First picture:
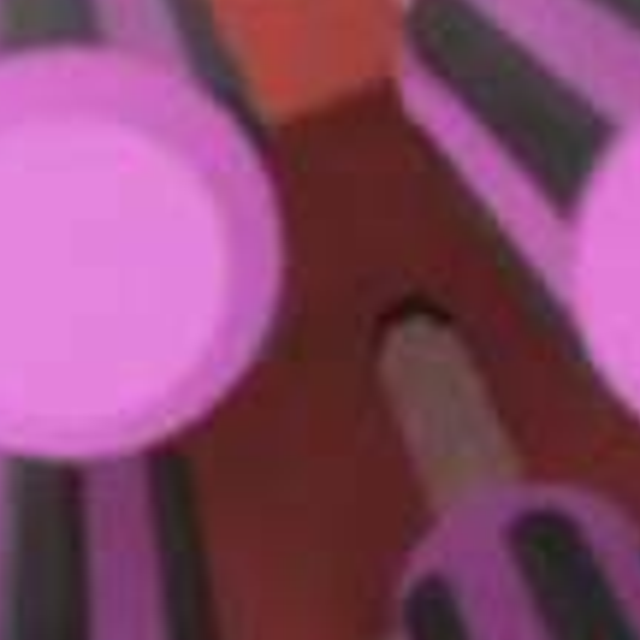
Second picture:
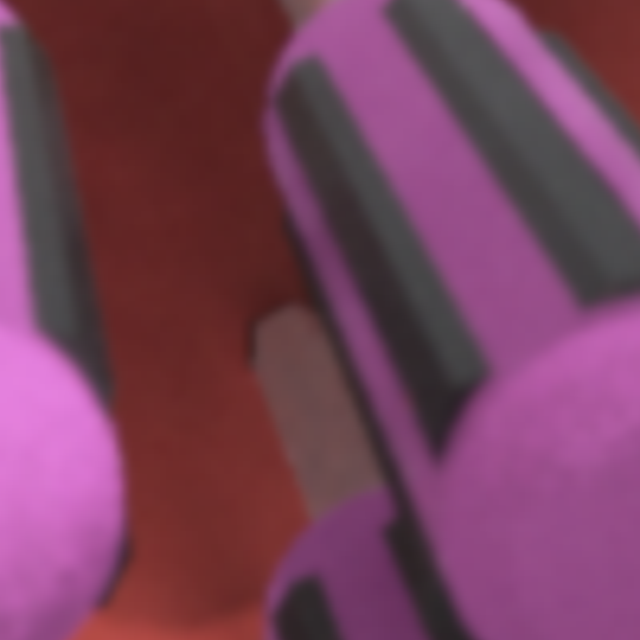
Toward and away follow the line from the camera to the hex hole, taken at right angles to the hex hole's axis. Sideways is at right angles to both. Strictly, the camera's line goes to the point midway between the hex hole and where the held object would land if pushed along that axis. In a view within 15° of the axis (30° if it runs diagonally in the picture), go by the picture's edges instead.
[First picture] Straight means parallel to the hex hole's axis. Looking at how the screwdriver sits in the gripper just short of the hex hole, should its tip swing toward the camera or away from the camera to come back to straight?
Its tip should swing 2° away from the camera.
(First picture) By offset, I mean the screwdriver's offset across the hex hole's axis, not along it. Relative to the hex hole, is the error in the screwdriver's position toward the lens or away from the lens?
Away from the lens
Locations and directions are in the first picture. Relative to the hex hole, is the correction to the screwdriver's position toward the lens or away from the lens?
Toward the lens
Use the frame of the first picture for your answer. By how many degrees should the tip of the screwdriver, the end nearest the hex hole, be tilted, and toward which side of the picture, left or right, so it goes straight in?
2° to the left
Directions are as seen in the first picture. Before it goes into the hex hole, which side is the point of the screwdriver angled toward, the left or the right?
It's angled toward the right.
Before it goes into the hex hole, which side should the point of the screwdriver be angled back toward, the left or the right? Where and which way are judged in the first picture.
It should be angled back toward the left.
